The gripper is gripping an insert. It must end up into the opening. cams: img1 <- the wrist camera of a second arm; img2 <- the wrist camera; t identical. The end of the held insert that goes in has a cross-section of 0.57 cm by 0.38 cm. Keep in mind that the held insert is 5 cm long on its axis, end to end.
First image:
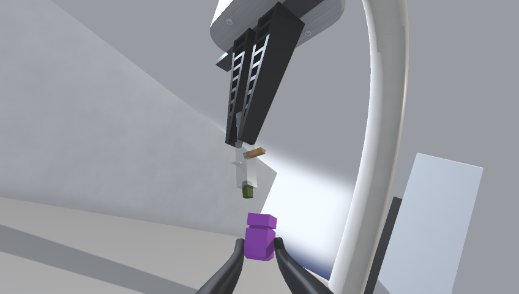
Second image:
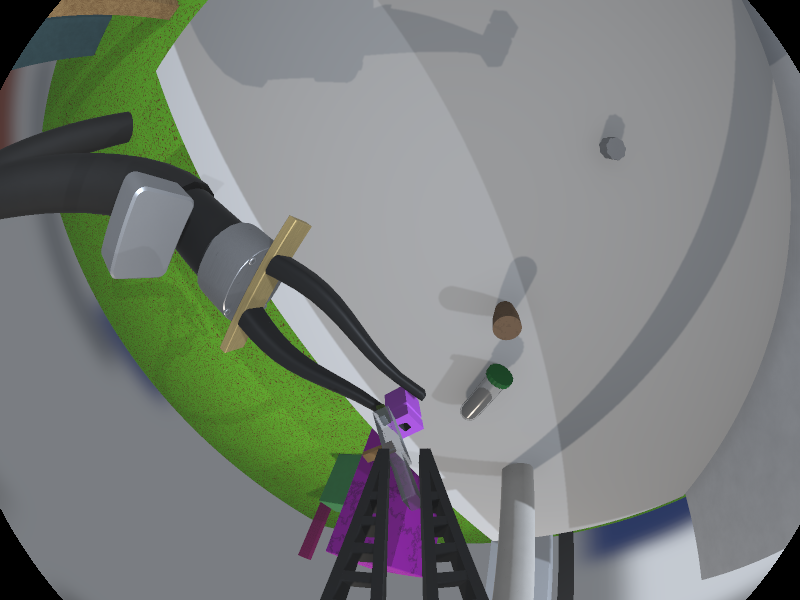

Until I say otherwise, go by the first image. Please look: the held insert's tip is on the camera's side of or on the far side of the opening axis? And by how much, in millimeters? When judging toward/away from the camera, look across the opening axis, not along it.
20.3 mm to the camera's side
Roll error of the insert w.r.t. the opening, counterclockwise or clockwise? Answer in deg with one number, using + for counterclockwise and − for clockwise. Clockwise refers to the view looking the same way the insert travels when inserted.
-14.2
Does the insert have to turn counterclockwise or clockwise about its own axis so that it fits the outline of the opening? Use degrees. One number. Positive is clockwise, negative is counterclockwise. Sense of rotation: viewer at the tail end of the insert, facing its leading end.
-14.2
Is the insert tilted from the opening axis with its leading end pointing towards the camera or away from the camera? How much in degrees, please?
4.6° towards
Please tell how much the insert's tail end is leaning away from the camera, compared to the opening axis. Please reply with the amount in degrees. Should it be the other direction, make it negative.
4.6
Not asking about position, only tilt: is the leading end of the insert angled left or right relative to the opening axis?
Right
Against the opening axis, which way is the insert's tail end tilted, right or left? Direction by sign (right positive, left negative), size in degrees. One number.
-10.3
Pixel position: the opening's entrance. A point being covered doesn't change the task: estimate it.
(262, 215)
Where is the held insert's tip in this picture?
(247, 197)
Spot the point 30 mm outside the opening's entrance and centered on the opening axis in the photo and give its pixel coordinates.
(268, 167)
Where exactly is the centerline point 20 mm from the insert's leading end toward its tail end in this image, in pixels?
(245, 162)
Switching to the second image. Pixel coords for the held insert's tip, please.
(381, 408)
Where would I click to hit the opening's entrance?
(405, 426)
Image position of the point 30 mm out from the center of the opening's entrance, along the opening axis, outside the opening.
(411, 476)
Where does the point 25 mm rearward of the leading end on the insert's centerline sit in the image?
(394, 448)
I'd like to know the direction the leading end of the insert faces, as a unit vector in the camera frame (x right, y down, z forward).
[-0.25, -0.28, 0.93]
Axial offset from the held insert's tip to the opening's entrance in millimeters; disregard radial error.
5.8 mm
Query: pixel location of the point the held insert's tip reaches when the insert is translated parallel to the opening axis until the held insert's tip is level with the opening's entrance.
(381, 399)
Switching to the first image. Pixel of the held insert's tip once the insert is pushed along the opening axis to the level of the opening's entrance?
(246, 208)
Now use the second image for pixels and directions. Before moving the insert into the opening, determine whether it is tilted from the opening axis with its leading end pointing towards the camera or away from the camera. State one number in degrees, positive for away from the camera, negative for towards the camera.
5.4
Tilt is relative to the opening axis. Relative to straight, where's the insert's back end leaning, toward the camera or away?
It's leaning toward the camera.
